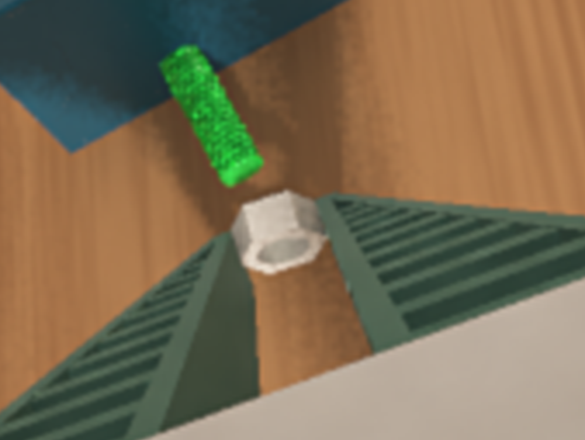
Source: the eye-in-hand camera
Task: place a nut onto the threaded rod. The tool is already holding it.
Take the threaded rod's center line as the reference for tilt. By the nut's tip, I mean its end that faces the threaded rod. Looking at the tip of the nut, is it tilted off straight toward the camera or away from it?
Away

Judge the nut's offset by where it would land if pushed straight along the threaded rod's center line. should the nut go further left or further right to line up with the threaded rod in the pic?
further left

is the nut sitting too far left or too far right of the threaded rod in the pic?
too far right

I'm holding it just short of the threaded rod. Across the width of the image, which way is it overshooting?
To the right.

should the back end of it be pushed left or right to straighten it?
right

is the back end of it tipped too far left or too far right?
left

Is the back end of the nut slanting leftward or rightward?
It slants leftward.
